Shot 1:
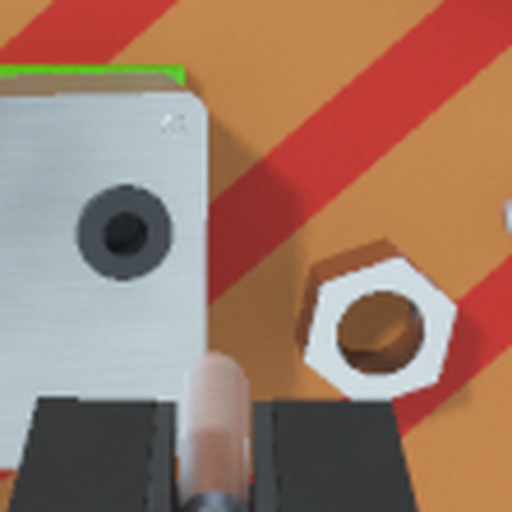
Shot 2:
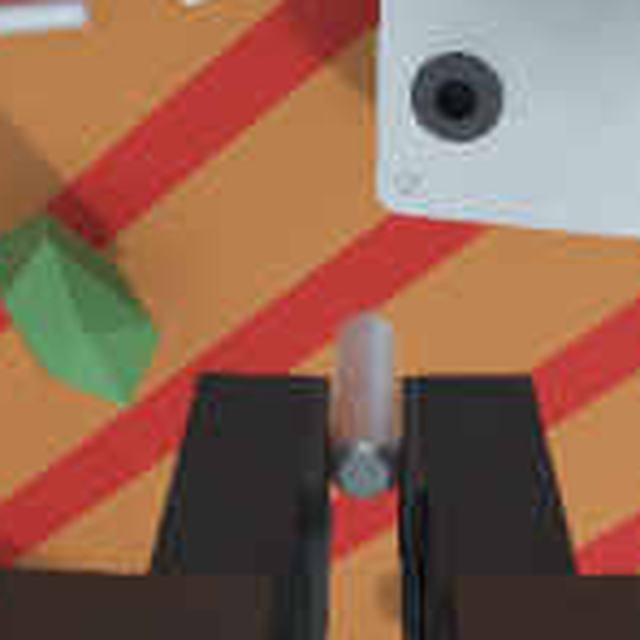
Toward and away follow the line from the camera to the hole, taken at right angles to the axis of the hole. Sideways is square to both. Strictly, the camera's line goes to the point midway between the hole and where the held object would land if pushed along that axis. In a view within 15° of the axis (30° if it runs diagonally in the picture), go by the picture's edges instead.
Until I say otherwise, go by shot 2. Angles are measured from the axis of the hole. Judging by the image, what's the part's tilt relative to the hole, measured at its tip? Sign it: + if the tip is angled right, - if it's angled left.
-9°
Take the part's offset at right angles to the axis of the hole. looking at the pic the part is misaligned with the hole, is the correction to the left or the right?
to the left
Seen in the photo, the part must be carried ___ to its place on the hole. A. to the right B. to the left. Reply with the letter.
B
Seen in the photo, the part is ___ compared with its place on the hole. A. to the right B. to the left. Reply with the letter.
A
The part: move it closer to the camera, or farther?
Closer
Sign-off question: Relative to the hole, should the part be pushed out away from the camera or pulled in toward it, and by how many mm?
In toward the camera, 2.7 mm
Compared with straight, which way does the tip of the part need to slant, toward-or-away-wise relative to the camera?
Toward the camera
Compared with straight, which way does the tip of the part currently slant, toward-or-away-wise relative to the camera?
Away from the camera
